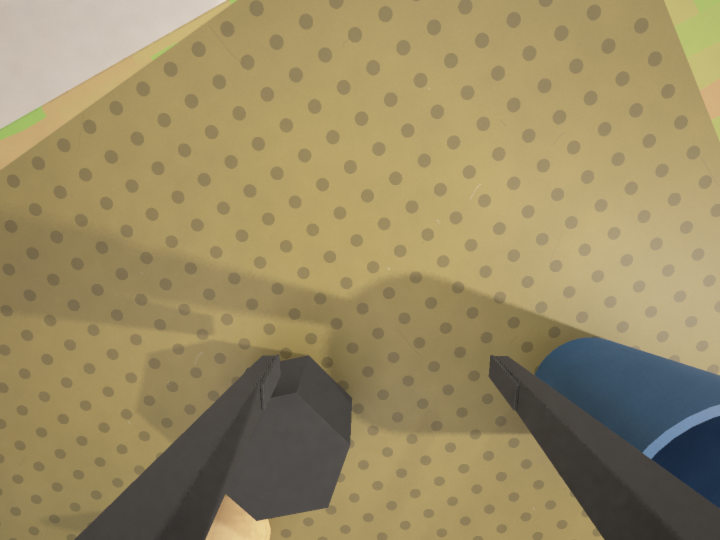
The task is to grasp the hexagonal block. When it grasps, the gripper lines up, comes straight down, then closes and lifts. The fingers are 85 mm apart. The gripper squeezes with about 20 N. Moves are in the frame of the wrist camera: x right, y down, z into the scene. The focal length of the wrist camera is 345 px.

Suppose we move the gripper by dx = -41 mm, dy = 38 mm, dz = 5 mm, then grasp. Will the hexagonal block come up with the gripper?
Yes.
